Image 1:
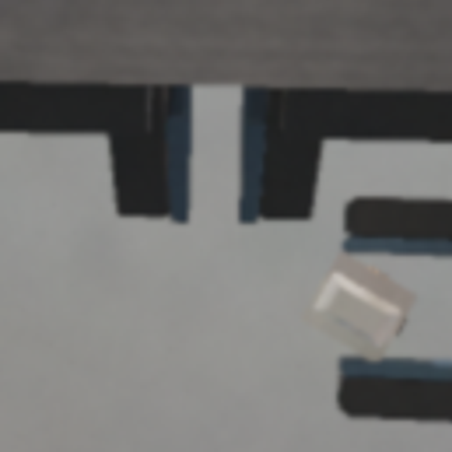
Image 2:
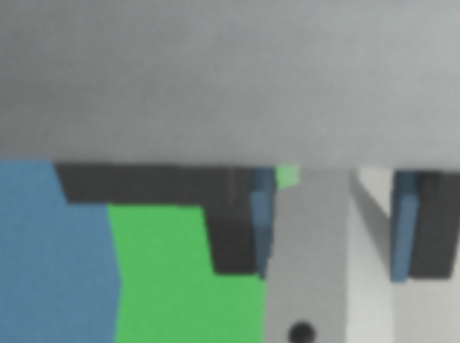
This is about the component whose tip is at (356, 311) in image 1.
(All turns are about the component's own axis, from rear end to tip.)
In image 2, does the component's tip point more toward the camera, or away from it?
Away
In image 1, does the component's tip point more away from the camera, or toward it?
Toward
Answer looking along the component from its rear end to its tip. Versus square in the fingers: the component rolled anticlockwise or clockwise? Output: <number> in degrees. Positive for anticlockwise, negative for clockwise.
28
